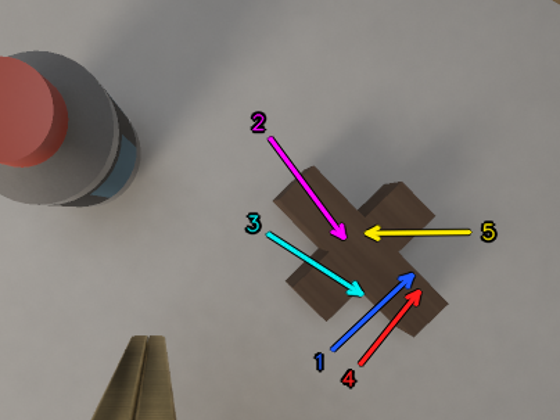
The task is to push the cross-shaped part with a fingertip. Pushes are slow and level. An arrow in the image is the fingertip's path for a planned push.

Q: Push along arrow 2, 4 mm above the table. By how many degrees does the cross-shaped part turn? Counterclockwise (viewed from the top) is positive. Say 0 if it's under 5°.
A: 0
